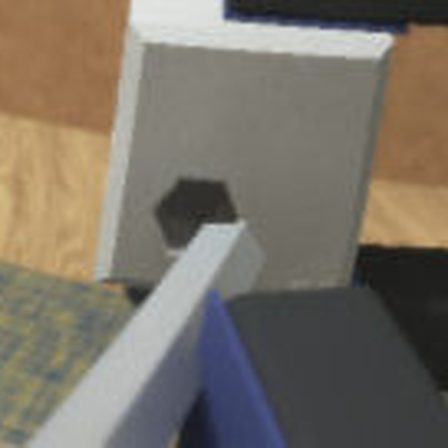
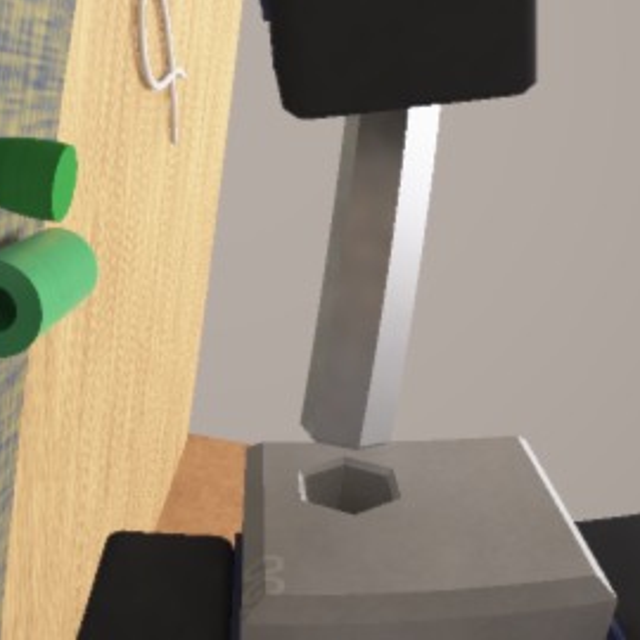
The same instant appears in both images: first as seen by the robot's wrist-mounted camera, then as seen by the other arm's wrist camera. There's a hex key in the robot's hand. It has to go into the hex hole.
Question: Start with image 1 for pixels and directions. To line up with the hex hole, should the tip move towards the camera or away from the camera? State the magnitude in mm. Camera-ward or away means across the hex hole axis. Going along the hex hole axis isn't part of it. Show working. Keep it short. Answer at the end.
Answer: Image 1: tip at (225, 256), hex hole at (196, 217)
Image 2: tip at (343, 437), hex hole at (348, 484)
Let g be the gap along the axis, d the offset away from image 1's camera, and s the offset to the right in image 1
s ≈ 2.3 mm
In image 1 it looks 3.8 mm out along the axis: 0.37 g + 0.93 d - 0.03 s = 3.8
In image 2 it looks 3.6 mm out along the axis: 0.84 g - 0.21 d - 0.49 s = 3.6
Solving: g = 6.1 mm, d = 1.7 mm
Answer: towards, 1.7 mm
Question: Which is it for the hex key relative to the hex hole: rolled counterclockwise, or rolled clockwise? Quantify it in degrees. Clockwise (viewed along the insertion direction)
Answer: counterclockwise, 10°
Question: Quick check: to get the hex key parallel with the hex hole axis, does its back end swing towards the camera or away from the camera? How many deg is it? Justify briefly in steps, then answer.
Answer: Tip at (225, 256)
30 mm back along its center line: (154, 368)
If it were straight, that would be at (243, 427)
The difference has a component of 62.2 px towards the camera
At about 12.46 px/mm, that's 62.2 / 12.46 = 5.0 mm
Its back end leans asin(5.0 / 30) = 10° that way, so its tip points away from the camera
Answer: away, 10°
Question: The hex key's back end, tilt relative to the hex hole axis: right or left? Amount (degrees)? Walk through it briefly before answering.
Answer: Tip at (225, 256)
30 mm back along its center line: (154, 368)
If it were straight, that would be at (243, 427)
The difference has a component of 84.5 px left
At about 15.36 px/mm, that's 84.5 / 15.36 = 5.5 mm
Its back end leans asin(5.5 / 30) = 11° that way, so its tip points right
Answer: left, 11°
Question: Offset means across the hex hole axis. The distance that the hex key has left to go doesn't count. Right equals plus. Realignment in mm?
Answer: -2.3 mm
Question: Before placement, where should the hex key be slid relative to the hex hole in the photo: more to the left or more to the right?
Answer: It should be slid more to the left.
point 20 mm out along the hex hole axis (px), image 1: (202, 308)
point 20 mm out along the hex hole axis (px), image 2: (366, 259)
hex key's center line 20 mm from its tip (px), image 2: (383, 184)
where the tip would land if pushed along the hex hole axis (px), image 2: (337, 501)
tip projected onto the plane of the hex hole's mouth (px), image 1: (222, 231)
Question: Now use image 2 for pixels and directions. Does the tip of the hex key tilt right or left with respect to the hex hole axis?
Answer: left
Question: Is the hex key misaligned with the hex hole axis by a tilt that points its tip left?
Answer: yes
